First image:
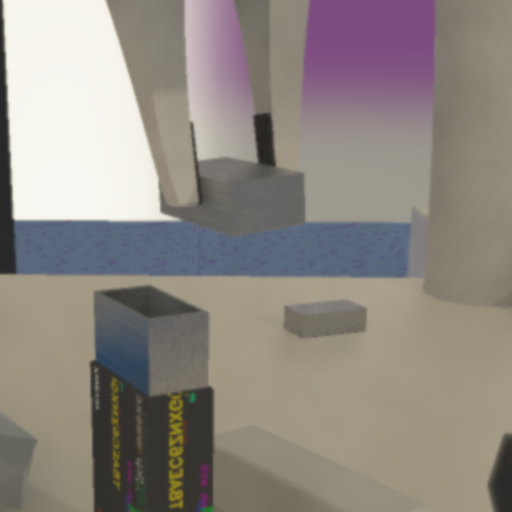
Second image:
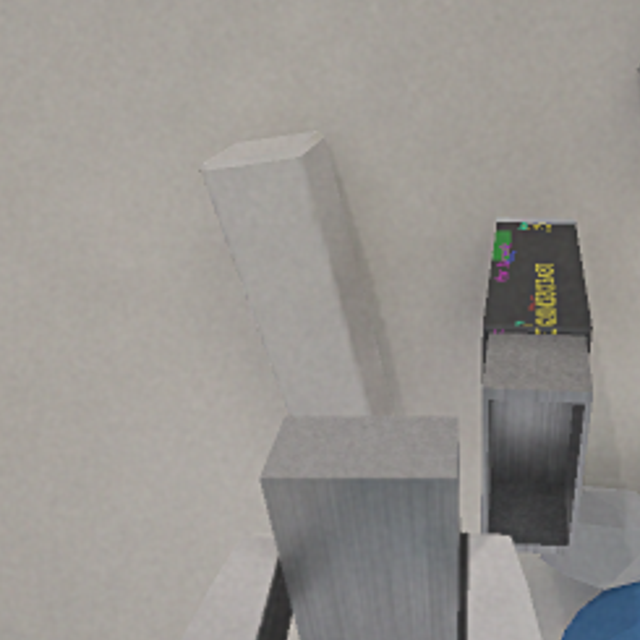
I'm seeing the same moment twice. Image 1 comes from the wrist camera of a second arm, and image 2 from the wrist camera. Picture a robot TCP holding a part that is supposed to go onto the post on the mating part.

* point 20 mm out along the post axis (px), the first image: [148, 220]
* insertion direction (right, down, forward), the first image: [-0.01, 0.95, 0.31]
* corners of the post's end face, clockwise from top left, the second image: [482, 388], [593, 391], [573, 555], [480, 550]
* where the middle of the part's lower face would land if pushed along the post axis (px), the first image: [228, 297]
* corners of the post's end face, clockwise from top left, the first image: [93, 291], [149, 284], [209, 312], [148, 320]
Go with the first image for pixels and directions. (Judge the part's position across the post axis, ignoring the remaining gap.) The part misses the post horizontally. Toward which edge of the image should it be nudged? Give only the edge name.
left
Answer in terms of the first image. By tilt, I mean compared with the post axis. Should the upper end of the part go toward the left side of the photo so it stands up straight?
No
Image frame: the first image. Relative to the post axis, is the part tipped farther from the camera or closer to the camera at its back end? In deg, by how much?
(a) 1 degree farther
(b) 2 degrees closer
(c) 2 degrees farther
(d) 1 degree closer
b
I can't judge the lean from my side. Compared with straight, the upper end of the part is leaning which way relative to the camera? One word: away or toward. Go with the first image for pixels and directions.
toward
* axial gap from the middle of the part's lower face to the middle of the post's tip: 20 mm
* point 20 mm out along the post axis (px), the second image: [531, 568]
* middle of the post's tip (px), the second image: [531, 479]
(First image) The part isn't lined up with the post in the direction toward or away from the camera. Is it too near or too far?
Too far
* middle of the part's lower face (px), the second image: [385, 531]
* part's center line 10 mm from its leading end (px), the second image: [376, 587]
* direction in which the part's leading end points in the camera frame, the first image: [0.05, 0.94, 0.34]
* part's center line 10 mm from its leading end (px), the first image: [228, 177]
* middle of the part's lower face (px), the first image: [229, 218]
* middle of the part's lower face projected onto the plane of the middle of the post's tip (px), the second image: [407, 446]
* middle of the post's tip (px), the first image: [149, 301]
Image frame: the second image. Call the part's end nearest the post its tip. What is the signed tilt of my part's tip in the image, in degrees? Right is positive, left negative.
-4°
